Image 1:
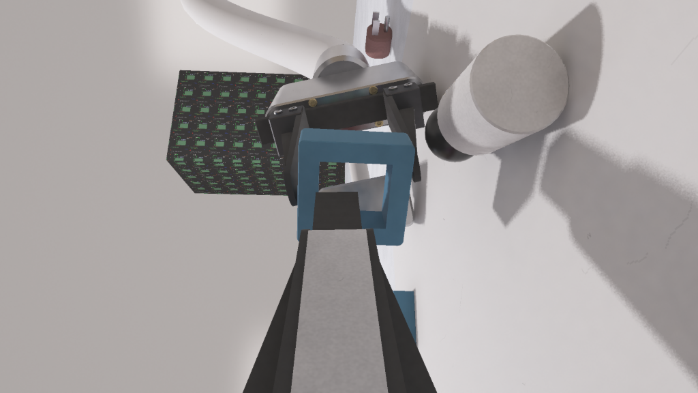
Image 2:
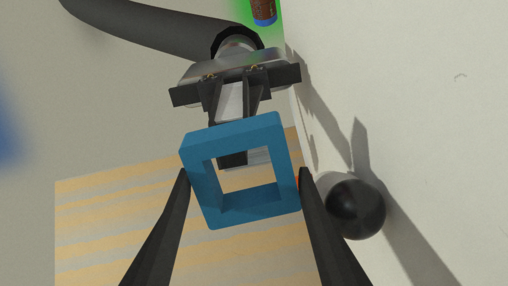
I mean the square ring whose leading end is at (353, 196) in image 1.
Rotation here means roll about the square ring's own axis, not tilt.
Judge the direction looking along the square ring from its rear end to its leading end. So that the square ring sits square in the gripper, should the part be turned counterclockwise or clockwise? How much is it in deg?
Clockwise, 15°
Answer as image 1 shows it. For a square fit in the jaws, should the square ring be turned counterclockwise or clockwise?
Counterclockwise
